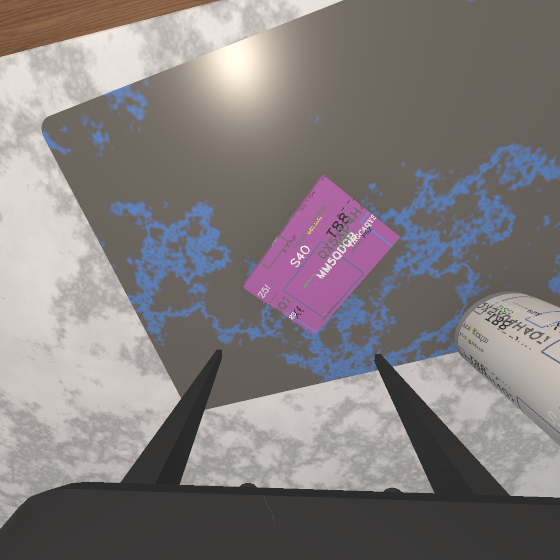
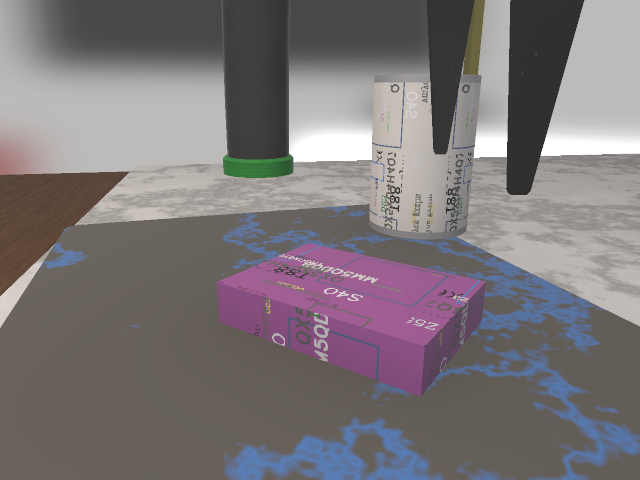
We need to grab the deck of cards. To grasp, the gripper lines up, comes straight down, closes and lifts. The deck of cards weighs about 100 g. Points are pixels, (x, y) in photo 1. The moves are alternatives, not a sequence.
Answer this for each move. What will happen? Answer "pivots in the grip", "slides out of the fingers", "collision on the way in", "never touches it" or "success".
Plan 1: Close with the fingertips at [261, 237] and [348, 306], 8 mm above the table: success
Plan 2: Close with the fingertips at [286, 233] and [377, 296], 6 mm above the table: collision on the way in
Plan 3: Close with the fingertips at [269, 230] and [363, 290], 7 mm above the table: success
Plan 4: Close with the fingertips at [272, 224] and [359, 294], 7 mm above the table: success
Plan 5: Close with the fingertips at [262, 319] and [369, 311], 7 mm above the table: slides out of the fingers
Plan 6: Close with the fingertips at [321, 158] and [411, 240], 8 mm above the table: never touches it
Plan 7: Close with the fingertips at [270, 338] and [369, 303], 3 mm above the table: slides out of the fingers
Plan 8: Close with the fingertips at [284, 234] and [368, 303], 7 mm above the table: collision on the way in
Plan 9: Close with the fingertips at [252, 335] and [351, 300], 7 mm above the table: slides out of the fingers
